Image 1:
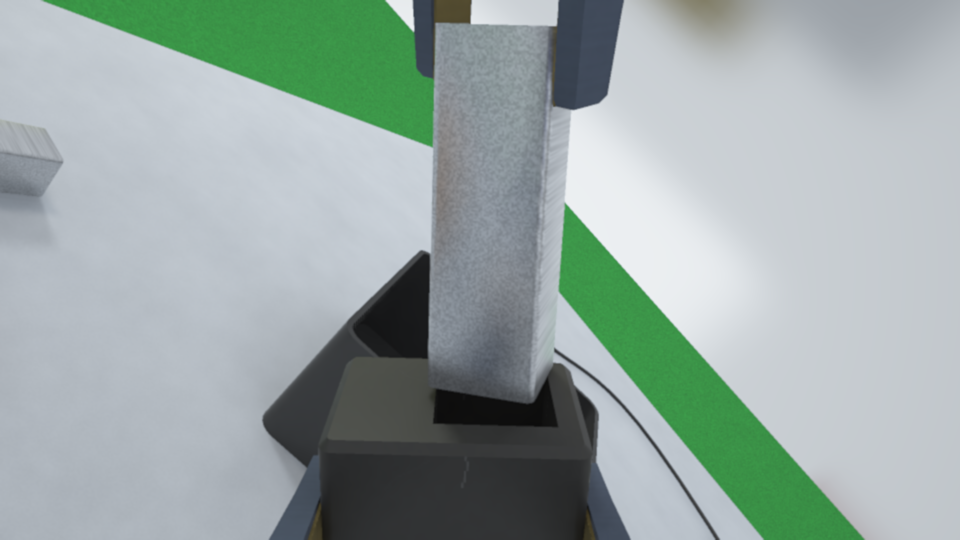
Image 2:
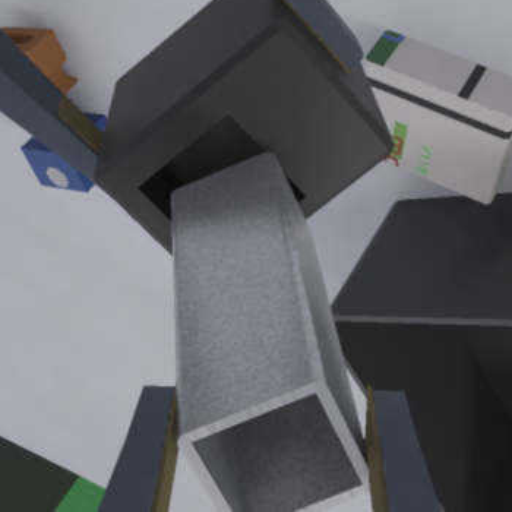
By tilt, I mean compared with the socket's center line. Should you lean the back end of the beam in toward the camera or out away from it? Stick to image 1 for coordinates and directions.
toward
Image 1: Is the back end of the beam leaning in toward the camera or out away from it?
away
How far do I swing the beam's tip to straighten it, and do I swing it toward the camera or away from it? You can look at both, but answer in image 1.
4°, away from the camera
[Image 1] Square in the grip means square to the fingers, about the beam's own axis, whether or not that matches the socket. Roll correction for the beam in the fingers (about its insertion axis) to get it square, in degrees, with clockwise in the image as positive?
24°
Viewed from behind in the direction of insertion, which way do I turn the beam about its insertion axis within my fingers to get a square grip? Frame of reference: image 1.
Clockwise
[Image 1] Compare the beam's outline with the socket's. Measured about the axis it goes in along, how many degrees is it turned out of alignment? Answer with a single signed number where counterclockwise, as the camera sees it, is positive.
-17 degrees
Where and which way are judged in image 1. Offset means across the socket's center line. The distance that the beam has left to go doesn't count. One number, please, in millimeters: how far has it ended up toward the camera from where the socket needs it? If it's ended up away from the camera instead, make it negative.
-5.4 mm
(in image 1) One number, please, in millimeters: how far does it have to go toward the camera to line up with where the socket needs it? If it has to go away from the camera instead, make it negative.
+5.4 mm
